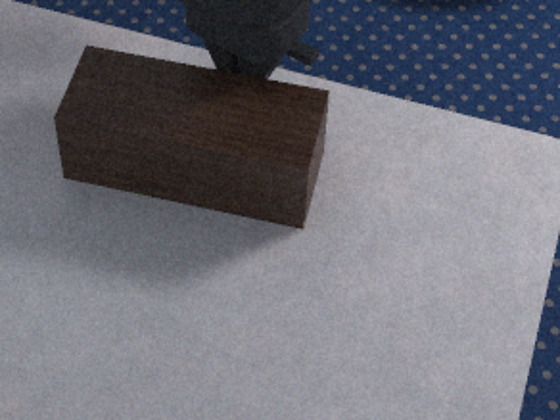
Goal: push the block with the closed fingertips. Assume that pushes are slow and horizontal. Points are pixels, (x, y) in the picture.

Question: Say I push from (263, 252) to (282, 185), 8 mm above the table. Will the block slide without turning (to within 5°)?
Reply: No.
